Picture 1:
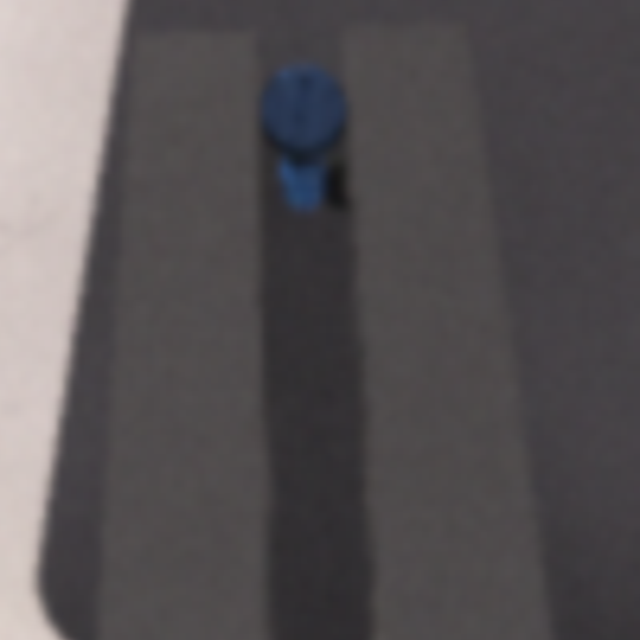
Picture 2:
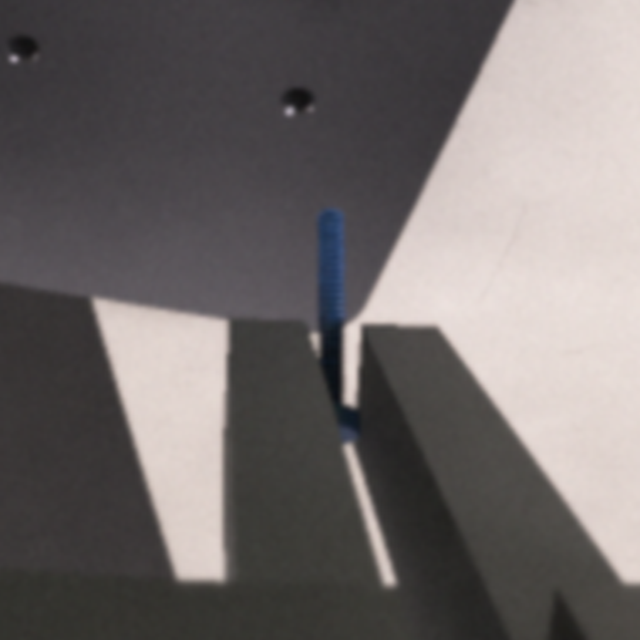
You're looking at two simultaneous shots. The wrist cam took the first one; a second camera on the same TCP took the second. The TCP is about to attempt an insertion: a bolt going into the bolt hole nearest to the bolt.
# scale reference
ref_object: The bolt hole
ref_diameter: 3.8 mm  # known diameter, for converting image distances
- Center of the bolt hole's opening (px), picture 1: (342, 185)
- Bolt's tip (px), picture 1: (303, 190)
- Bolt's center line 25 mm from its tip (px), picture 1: (303, 112)
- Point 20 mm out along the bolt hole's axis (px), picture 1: (346, 179)
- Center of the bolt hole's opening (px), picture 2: (297, 101)
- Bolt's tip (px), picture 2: (330, 215)
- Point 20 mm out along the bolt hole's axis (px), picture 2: (301, 221)
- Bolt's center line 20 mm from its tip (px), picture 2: (331, 379)
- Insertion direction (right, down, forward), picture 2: [0.03, -0.72, 0.69]
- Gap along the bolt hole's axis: 19.6 mm
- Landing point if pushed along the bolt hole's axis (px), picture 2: (324, 98)
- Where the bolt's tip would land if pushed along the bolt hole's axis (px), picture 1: (303, 194)
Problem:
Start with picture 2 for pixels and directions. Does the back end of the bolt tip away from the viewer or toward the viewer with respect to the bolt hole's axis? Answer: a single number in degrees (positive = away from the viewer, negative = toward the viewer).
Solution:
10.3
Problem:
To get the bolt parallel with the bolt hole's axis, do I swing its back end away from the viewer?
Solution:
No
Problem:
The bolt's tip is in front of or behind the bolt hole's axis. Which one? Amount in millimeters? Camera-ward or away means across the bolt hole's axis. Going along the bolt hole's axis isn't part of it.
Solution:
In front, 0.3 mm
